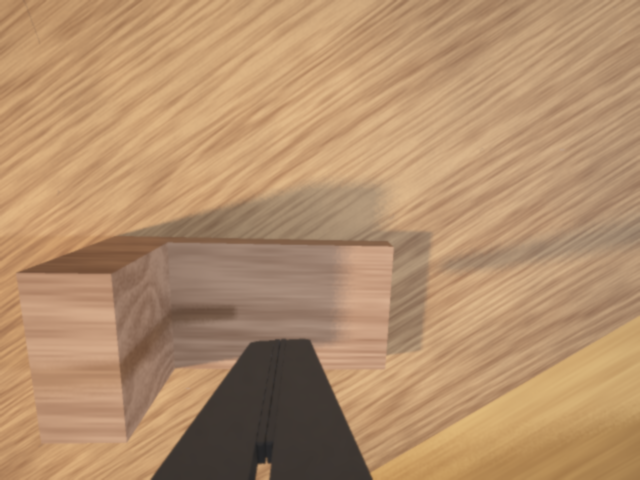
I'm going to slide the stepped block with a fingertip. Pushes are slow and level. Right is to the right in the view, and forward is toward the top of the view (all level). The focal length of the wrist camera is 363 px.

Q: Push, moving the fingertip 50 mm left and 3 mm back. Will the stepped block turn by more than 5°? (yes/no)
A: no

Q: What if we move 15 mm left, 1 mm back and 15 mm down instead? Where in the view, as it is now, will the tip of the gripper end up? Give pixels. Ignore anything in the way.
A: (240, 326)

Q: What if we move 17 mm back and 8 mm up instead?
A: (280, 412)
